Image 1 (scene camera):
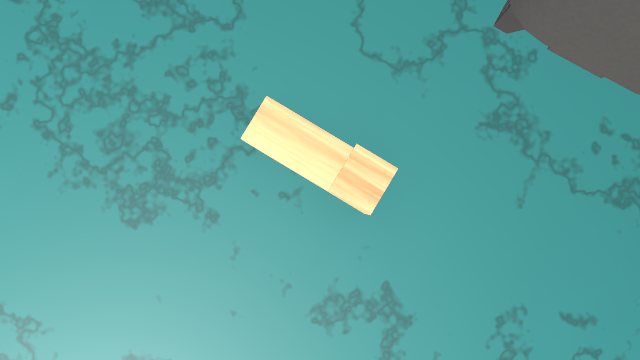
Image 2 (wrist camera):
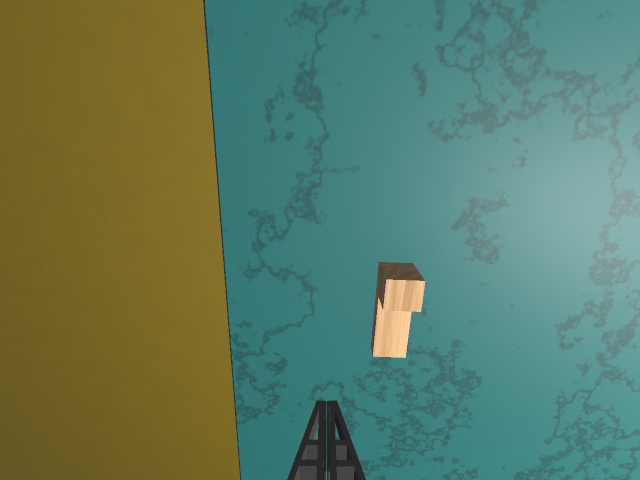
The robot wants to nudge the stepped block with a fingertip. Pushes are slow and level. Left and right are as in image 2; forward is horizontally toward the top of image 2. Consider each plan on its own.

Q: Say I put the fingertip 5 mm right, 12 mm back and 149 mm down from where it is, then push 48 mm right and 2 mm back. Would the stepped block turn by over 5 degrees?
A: Yes

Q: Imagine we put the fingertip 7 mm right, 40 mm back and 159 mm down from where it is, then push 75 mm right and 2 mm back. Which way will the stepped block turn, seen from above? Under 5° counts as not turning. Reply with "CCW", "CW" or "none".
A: CCW

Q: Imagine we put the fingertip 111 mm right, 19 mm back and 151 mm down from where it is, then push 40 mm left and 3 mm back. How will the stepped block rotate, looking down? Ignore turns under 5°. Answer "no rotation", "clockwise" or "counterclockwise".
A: counterclockwise

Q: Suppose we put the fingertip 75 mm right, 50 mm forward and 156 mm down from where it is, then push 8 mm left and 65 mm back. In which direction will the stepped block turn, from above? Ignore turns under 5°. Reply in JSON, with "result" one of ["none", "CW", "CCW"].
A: {"result": "none"}
